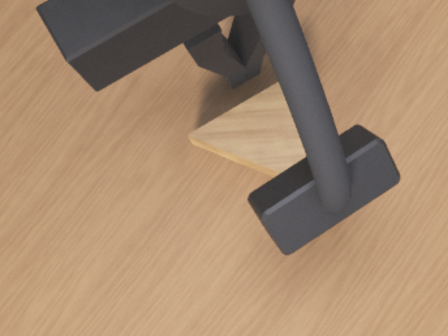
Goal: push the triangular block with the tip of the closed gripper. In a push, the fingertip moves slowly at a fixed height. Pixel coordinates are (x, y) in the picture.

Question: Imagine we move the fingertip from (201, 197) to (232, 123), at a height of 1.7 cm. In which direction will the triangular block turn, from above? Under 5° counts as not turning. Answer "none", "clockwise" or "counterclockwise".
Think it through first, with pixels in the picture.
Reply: In the picture, it goes mostly up.
The center of mass is at (265, 134).
The push's line passes left of the center of mass.
Pushing up, left of the center of mass, turns it clockwise.
Answer: clockwise
